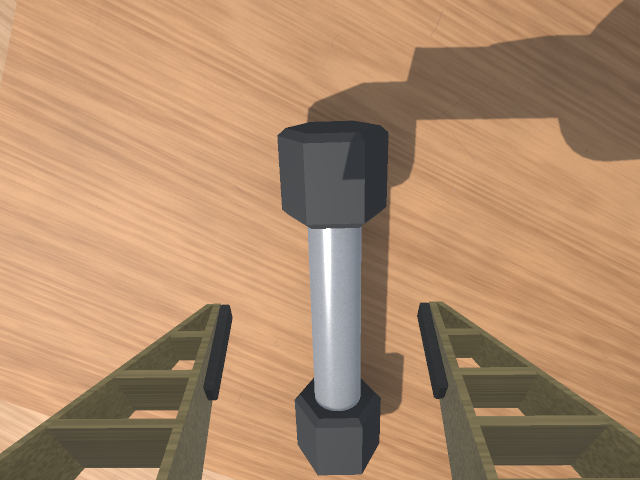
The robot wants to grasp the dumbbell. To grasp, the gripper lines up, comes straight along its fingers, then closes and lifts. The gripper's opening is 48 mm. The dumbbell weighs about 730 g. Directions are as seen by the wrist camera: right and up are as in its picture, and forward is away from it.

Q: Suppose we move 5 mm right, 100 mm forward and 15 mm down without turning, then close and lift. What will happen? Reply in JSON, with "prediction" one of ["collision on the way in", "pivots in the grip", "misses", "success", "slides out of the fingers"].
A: {"prediction": "success"}

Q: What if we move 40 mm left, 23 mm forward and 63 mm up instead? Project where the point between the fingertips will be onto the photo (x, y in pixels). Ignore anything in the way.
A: [195, 93]

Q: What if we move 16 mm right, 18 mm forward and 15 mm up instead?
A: [379, 248]

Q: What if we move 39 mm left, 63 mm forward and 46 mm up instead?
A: [224, 168]

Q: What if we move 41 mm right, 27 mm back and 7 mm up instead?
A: [538, 294]
